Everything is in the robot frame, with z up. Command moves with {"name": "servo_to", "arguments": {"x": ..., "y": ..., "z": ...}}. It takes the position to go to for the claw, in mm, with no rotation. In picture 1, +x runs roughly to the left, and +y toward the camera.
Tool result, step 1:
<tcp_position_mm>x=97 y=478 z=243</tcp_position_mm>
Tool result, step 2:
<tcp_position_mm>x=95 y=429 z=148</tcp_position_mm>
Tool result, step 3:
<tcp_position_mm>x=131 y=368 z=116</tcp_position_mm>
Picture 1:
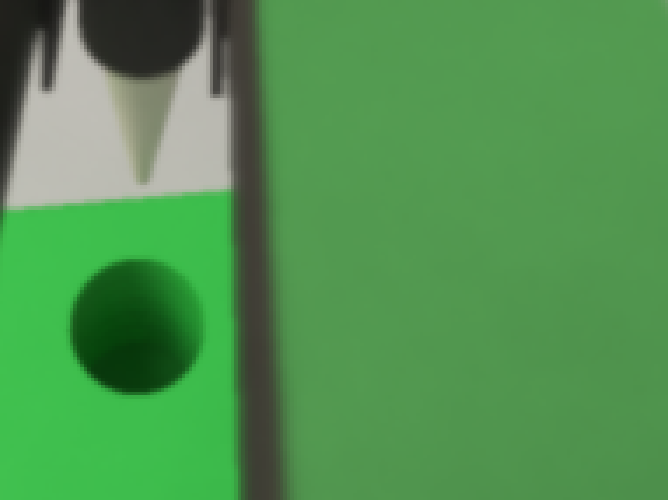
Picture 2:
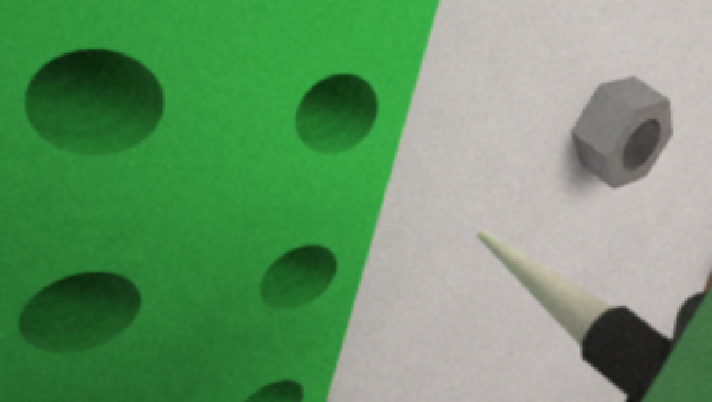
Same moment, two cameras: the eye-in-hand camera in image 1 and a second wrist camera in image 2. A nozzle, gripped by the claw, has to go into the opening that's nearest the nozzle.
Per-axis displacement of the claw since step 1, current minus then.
x=34 y=-110 z=-127
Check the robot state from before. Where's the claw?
x=131 y=368 z=116
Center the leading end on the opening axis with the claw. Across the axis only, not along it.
{"name": "servo_to", "arguments": {"x": 132, "y": 368, "z": 116}}
